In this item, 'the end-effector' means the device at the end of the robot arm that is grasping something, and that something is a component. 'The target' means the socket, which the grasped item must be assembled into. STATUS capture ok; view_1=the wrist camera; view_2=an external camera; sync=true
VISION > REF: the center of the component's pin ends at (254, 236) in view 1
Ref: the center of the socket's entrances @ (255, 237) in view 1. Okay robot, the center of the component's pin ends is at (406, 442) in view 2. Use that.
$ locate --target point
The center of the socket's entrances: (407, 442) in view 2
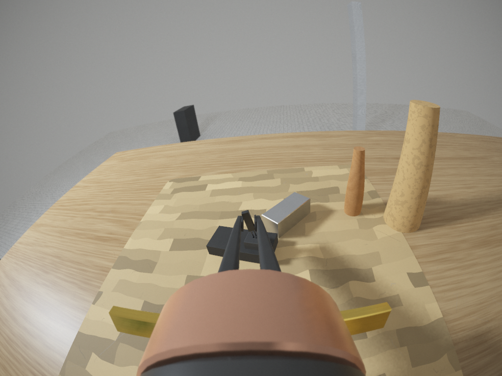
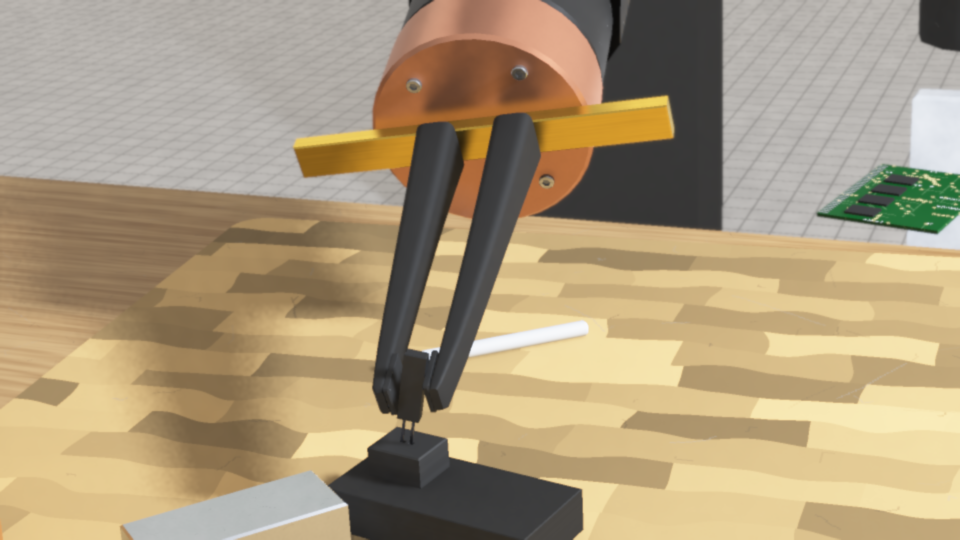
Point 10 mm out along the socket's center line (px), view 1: (253, 229)
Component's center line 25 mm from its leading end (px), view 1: (245, 214)
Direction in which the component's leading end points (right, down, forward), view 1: [0.31, 0.84, 0.44]
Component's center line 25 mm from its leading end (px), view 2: (415, 362)
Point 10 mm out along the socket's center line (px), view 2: (405, 408)
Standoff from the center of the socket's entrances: 0.5 mm
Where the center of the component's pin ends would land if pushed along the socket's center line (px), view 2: (406, 444)
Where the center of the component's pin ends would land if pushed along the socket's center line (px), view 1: (255, 236)

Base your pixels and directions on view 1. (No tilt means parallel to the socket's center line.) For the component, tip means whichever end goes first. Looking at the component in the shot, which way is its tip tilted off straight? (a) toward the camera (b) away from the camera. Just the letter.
a

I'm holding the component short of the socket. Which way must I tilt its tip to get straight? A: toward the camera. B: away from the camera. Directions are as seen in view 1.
B

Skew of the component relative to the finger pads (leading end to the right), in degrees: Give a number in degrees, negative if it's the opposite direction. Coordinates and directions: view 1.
17.9

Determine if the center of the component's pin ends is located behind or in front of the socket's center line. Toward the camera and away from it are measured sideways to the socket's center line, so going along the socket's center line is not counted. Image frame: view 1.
Behind

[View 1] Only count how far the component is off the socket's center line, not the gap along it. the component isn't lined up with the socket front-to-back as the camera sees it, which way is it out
back, away from the camera

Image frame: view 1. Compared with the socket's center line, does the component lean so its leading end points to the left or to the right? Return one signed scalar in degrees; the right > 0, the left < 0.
10.3

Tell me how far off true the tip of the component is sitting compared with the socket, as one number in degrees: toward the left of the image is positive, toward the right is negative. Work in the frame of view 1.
-10.3°

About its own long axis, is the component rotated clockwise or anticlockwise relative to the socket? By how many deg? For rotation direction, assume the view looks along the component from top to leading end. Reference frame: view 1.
Unclear from this view: probably between 7.0° clockwise and 33.0° anticlockwise. A closer look or another angle would help.

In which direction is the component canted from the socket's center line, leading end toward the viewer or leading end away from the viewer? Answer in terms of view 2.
Away

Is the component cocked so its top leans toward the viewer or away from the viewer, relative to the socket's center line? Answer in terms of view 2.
Toward
